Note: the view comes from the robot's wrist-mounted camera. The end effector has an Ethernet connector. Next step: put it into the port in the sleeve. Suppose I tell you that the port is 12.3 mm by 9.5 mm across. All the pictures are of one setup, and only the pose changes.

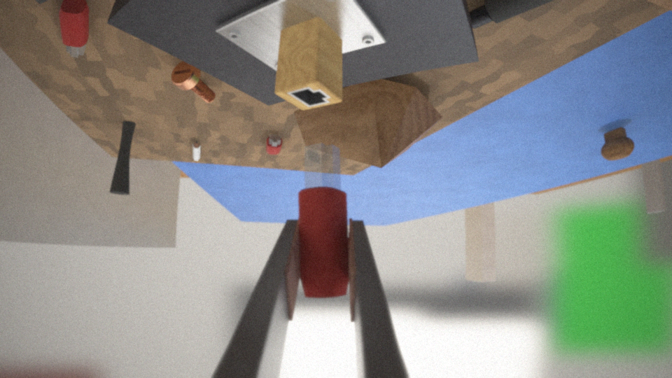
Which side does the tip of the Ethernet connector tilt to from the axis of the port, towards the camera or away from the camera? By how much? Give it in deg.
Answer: 3° away
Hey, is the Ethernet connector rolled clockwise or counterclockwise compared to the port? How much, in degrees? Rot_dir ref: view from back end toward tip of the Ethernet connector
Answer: 1° counterclockwise
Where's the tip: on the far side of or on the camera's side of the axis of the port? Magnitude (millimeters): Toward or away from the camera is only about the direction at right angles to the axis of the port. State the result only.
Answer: 1.6 mm to the far side
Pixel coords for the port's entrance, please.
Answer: [308, 97]
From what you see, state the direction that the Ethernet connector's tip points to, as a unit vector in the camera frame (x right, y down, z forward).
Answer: [-0.03, -0.98, 0.22]

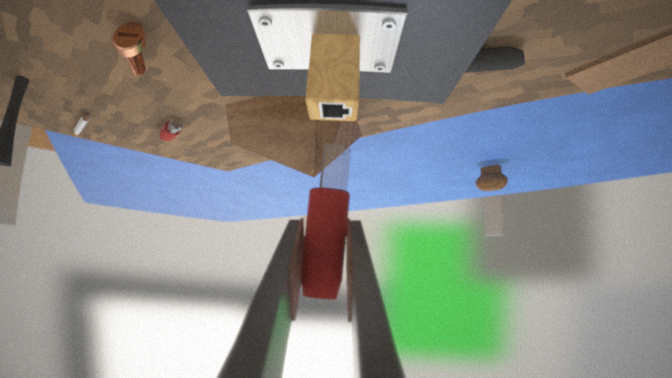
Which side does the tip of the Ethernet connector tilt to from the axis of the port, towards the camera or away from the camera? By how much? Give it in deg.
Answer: 0°
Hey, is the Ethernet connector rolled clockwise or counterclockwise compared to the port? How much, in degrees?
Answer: 0°
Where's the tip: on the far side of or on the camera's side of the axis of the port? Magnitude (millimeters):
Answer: 0.8 mm to the camera's side
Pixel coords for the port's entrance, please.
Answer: [332, 111]
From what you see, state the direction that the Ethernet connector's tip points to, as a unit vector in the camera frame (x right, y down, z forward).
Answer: [0.09, -0.98, 0.18]

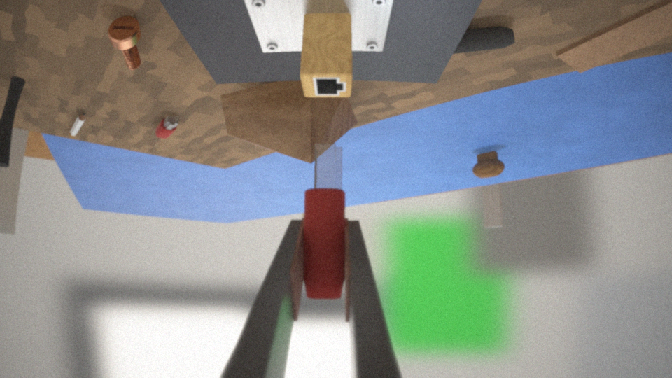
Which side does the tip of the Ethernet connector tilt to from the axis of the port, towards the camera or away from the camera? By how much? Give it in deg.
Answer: 0°
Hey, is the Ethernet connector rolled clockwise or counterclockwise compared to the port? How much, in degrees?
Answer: 0°
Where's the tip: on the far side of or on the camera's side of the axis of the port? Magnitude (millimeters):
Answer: 0.0 mm
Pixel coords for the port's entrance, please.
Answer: [326, 86]
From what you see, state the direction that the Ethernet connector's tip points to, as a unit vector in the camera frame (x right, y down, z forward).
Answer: [0.01, -0.98, 0.18]

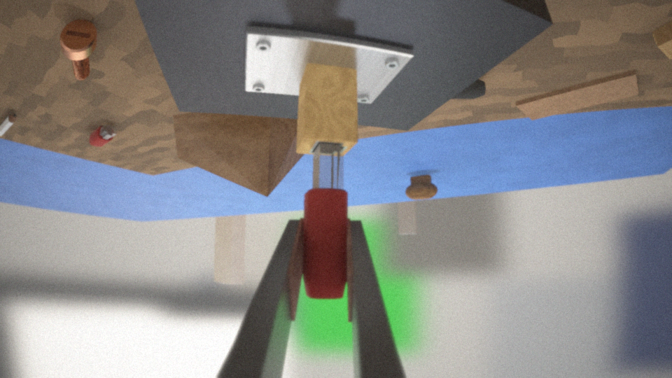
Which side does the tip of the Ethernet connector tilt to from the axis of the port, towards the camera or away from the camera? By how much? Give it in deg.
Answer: 0°
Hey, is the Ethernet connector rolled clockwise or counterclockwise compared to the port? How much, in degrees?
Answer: 0°
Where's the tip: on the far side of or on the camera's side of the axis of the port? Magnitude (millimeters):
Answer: 0.2 mm to the camera's side
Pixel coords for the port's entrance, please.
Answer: [325, 148]
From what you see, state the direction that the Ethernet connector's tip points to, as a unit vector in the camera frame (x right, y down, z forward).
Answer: [0.01, -0.98, 0.18]

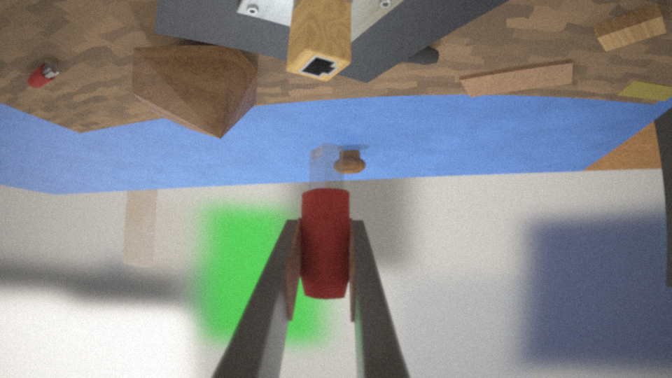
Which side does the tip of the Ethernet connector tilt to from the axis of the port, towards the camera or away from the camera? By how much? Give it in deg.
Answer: 1° away
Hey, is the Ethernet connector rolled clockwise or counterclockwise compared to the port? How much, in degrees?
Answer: 0°
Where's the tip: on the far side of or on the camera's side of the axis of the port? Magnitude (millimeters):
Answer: 2.3 mm to the far side
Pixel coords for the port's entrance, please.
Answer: [317, 66]
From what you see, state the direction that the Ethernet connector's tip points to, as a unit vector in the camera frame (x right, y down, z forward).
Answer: [0.01, -0.98, 0.18]

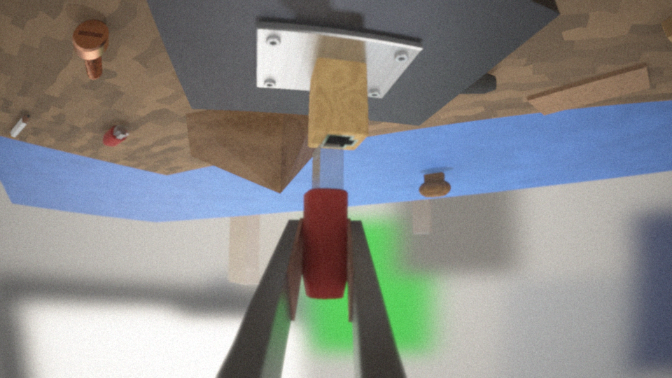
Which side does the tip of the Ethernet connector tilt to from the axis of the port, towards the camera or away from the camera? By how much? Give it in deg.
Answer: 0°
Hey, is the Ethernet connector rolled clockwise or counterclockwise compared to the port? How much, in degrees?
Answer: 5° clockwise
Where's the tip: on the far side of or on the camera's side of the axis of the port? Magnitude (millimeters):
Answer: 0.3 mm to the camera's side
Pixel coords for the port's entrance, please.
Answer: [336, 141]
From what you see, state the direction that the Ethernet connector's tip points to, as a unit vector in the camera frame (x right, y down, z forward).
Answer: [0.01, -0.98, 0.18]
